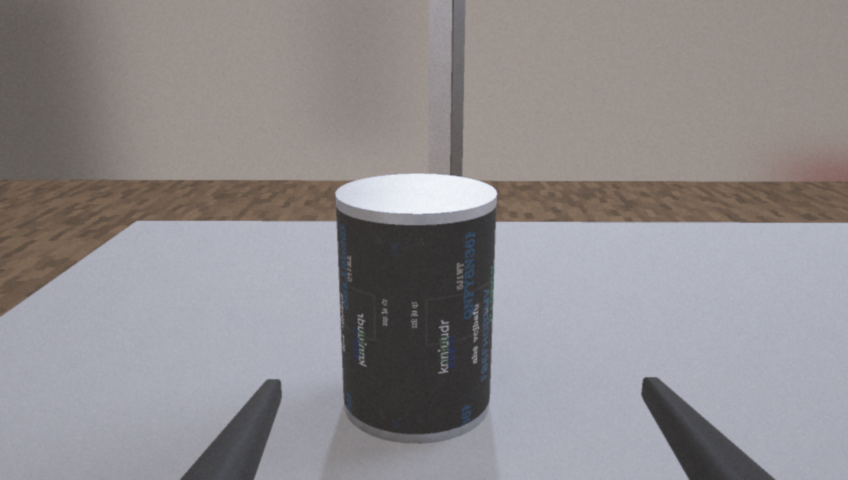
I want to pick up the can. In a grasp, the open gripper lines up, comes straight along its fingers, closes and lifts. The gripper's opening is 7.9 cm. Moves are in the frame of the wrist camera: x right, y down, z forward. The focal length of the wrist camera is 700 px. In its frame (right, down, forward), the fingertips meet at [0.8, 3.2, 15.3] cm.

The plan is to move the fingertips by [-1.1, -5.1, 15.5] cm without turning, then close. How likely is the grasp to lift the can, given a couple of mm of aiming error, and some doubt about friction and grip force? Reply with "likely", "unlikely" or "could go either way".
could go either way

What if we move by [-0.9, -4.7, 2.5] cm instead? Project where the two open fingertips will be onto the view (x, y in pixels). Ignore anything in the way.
[265, 182] and [575, 182]

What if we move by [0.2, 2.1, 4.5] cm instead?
[320, 428] and [598, 426]
